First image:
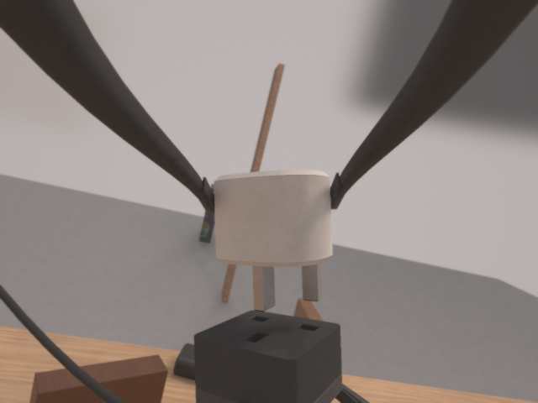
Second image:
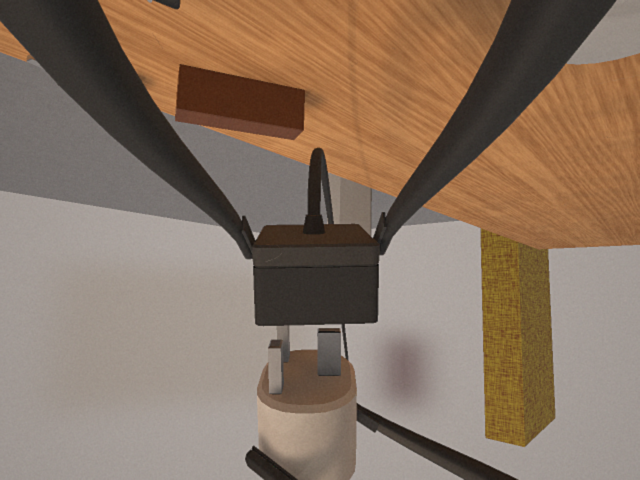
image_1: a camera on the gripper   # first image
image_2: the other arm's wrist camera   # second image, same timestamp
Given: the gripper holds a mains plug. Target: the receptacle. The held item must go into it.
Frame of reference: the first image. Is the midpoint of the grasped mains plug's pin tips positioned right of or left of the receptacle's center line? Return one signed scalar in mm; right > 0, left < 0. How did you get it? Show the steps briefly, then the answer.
Tip at (275, 303), receptacle at (268, 330)
Gap along the axis ≈ 9.3 mm
Pushed straight in, it lands at (275, 328)
Its miss has a component of 7.3 px right
Scale that way ≈ 2.72 px/mm
Offset = 7.3 / 2.72 = 2.7 mm
Answer: 2.7
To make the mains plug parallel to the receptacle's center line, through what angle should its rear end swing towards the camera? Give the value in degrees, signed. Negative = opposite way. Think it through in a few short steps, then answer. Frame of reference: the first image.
If it were straight, the mains plug would be seen about 75° from end-on
It's seen about 75° from end-on
Its rear end leans 75 - 75 = 0°
Answer: 0
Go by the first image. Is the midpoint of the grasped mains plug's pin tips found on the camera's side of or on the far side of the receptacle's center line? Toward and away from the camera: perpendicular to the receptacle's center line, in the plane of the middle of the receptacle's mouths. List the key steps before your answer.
The first image: tip at (275, 303), receptacle at (268, 330)
The second image: tip at (307, 329), receptacle at (314, 301)
Let g be the gap along the axis, d the offset away from the first image's camera, and s the offset to the right in the first image
s ≈ 2.7 mm
In the first image it looks 9.3 mm out along the axis: 0.95 g + 0.32 d = 9.3
In the second image it looks -2.6 mm across the axis (right is positive): -0.85 d - 0.53 s = -2.6
Solving: g = 9.3 mm, d = 1.4 mm
Answer: far side
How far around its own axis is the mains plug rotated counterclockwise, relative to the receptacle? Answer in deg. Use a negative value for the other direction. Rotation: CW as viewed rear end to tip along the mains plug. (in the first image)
4
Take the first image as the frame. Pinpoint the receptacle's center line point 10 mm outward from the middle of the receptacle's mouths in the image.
(267, 302)
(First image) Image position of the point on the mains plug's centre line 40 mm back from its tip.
(271, 195)
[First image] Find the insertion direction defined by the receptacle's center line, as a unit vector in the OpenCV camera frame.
[0.03, 1.00, -0.02]
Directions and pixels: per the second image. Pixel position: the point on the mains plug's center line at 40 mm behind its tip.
(308, 434)
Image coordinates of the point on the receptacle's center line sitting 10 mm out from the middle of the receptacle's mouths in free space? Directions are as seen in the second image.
(314, 329)
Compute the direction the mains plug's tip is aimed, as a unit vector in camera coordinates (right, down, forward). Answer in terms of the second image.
[-0.01, -0.98, -0.18]
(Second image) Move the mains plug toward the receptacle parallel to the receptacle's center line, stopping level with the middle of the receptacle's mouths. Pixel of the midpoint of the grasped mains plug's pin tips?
(306, 303)
